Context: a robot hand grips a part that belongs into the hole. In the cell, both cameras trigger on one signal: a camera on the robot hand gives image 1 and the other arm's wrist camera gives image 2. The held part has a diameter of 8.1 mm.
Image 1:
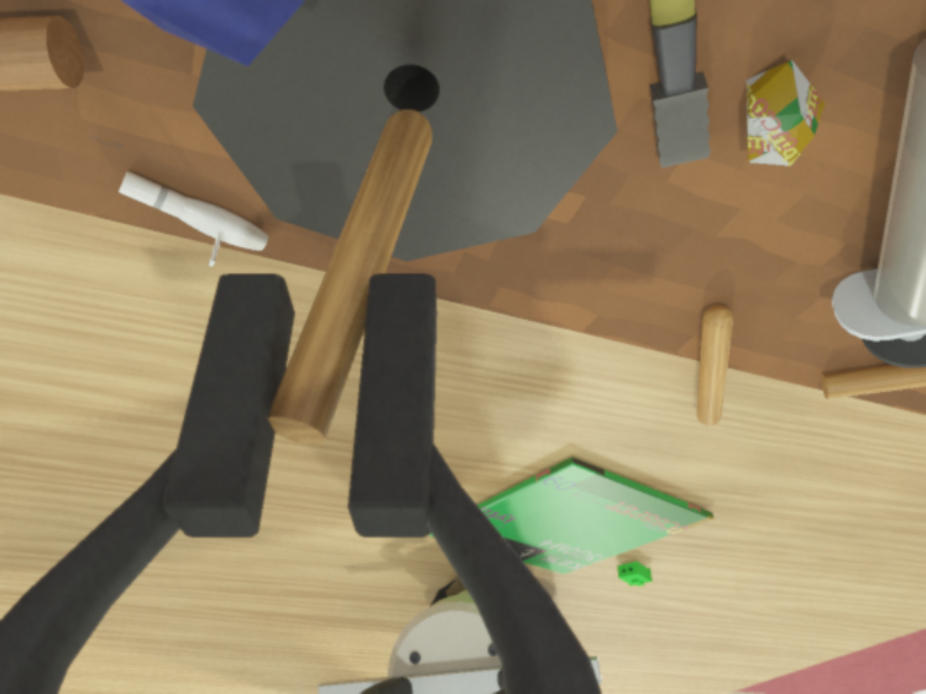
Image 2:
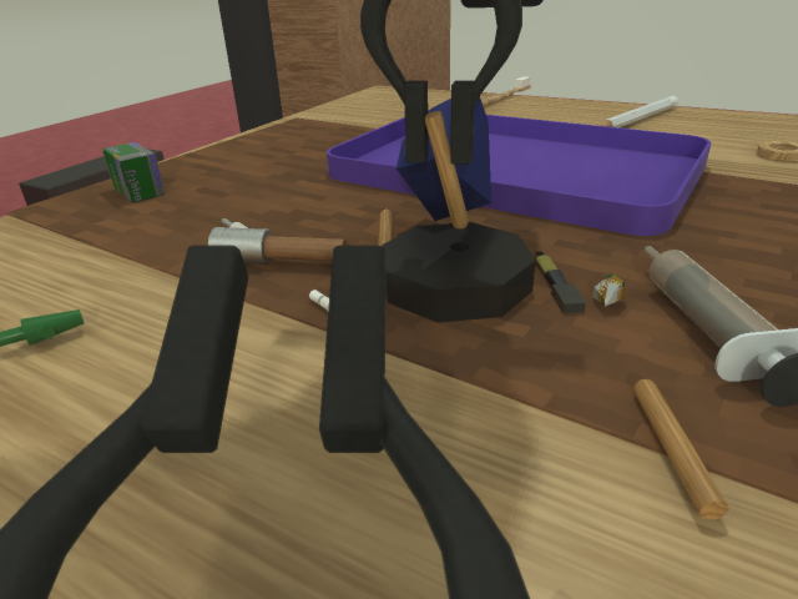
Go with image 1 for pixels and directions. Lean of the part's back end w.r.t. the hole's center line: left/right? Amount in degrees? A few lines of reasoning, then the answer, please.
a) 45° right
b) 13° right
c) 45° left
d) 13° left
Tip at [414, 118]
50 mm back along its center line: [317, 374]
If it were straight, that would be at [399, 364]
The difference has a component of 83.8 px left
At about 7.61 px/mm, that's 83.8 / 7.61 = 11.0 mm
Its back end leans asin(11.0 / 50) = 13° that way, so its tip points right
=> d
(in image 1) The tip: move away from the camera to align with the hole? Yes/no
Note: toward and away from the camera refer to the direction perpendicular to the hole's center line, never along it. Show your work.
Image 1: tip at [414, 118], hole at [411, 89]
Image 2: tip at [461, 228], hole at [459, 246]
Let g be the gap along the axis, d the offset away from image 1's camera, and s the offset to the right in image 1
s ≈ 0.7 mm
In image 1 it looks 4.6 mm out along the axis: 0.58 g + 0.81 d = 4.6
In image 2 it looks 9.3 mm out along the axis: 0.9 g - 0.42 d - 0.1 s = 9.3
Solving: g = 9.8 mm, d = -1.3 mm
=> yes
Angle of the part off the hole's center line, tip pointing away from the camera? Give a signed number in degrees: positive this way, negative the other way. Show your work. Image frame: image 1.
If it were straight, the part would be seen about 38° from end-on
It's seen about 46° from end-on
Its back end leans 46 - 38 = 8° away from the camera, so its tip points towards the camera
=> -8
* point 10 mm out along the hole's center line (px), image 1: [409, 125]
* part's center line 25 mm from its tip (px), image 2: [450, 182]
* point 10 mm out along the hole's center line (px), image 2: [459, 228]
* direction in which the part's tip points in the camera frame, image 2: [0.29, 0.80, 0.52]
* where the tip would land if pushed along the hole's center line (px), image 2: [461, 245]
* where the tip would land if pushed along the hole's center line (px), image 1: [416, 83]
